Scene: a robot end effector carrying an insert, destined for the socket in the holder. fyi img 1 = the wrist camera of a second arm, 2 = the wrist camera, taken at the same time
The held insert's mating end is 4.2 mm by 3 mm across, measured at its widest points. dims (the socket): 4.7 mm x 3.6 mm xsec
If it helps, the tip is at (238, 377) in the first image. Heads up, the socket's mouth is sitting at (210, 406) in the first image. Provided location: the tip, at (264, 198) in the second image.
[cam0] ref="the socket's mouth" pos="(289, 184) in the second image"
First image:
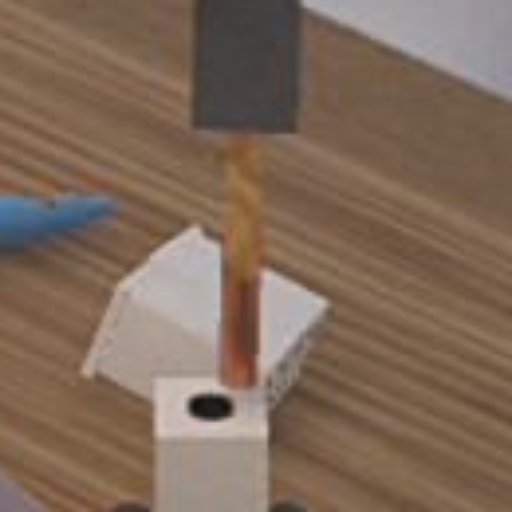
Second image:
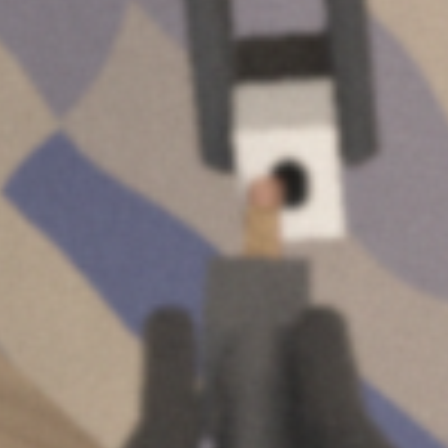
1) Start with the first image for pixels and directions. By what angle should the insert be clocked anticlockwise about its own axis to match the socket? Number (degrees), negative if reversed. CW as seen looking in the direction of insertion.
4
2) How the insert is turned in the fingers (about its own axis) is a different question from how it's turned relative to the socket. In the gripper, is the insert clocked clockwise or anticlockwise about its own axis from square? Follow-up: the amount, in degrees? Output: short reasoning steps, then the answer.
Across its tip, its midline runs from (218, 376) to (258, 378)
Square in the fingers, that would run from (218, 376) to (258, 378)
So it's rolled about 0°
Final answer: 0 deg
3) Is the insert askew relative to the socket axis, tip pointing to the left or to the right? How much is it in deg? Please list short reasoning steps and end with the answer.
Tip at (238, 377)
20 mm back along its center line: (245, 127)
If it were straight, that would be at (240, 124)
The difference has a component of 5.2 px to the right
At about 13.52 px/mm, that's 5.2 / 13.52 = 0.4 mm
Its back end leans asin(0.4 / 20) = 1° that way, so its tip points to the left
Final answer: 1 deg left
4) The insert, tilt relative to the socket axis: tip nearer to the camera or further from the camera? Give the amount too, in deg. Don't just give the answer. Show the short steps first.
Tip at (238, 377)
20 mm back along its center line: (245, 127)
If it were straight, that would be at (240, 124)
The difference has a component of 2.0 px nearer to the camera
At about 4.5 px/mm, that's 2.0 / 4.5 = 0.4 mm
Its back end leans asin(0.4 / 20) = 1° that way, so its tip points further from the camera
Final answer: 1 deg further
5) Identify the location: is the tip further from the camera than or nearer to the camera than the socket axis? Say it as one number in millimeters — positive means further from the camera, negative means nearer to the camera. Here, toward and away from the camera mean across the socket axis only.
0.2
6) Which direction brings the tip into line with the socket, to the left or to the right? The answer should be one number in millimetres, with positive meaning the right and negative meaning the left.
-2.1
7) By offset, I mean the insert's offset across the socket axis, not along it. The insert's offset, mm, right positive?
2.1 mm
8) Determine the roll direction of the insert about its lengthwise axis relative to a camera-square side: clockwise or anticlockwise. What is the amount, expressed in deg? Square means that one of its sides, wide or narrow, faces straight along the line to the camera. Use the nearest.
Hard to tell from this view: probably between 24 deg clockwise and 10 deg anticlockwise. I'd look again from closer, or from another side.
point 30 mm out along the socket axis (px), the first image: (212, 25)
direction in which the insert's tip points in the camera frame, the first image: [-0.02, 0.98, 0.19]
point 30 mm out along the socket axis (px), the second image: (295, 356)
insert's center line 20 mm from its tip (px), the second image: (260, 304)
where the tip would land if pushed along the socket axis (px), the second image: (264, 187)
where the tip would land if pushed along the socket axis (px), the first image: (237, 406)
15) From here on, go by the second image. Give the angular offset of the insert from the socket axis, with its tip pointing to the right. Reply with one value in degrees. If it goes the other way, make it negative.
1
